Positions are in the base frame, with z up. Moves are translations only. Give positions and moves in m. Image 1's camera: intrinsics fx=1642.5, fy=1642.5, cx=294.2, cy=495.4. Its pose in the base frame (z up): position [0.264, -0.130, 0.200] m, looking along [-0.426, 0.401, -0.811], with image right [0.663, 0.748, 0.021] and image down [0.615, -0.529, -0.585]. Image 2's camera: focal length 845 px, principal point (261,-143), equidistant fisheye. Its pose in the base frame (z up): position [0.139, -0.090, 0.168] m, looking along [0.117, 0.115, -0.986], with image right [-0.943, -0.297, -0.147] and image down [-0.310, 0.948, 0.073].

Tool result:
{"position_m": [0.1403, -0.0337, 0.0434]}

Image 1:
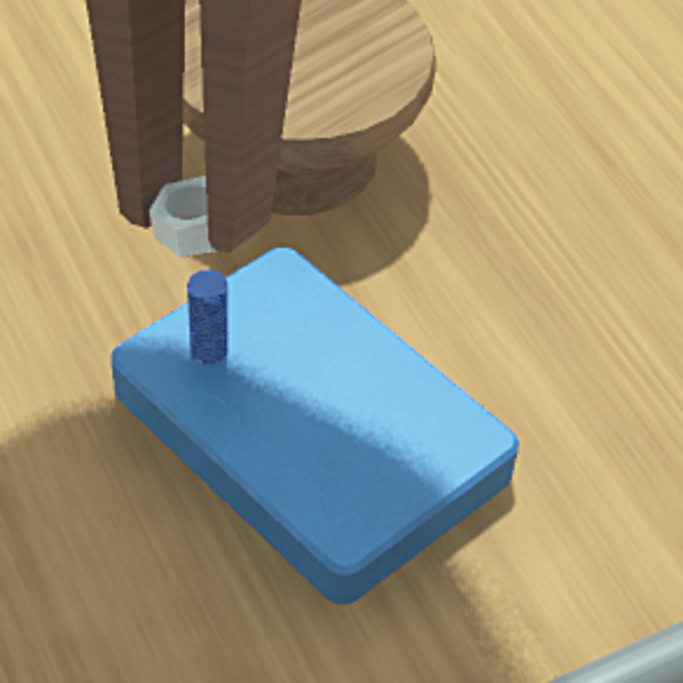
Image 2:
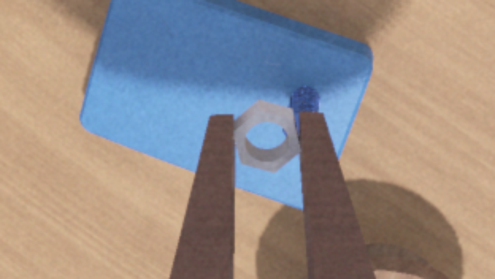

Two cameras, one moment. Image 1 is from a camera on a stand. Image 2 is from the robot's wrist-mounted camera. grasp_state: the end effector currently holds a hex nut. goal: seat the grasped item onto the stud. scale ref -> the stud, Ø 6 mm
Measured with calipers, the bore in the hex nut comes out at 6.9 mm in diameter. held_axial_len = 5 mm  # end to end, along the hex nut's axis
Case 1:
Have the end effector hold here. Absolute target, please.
[0.1403, -0.0337, 0.0434]

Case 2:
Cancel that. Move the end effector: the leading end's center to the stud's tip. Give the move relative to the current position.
[-0.0051, 0.0057, -0.0179]
